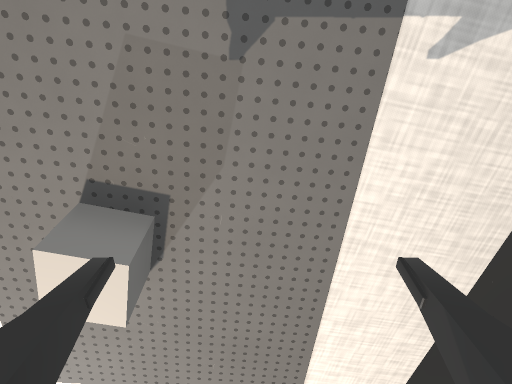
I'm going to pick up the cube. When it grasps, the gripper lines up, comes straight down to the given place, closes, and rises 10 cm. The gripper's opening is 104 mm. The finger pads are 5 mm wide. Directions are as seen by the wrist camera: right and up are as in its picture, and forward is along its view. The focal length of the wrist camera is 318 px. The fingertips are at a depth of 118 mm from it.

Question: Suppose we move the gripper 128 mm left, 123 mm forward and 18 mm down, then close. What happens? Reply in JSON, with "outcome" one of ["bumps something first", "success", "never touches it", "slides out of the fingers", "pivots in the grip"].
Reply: {"outcome": "success"}

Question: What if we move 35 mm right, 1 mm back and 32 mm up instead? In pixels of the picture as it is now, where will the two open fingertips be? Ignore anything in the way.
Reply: (208, 173) and (492, 173)

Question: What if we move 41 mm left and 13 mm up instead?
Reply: (4, 225) and (286, 225)

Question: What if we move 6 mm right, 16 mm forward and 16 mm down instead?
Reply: (145, 290) and (394, 290)
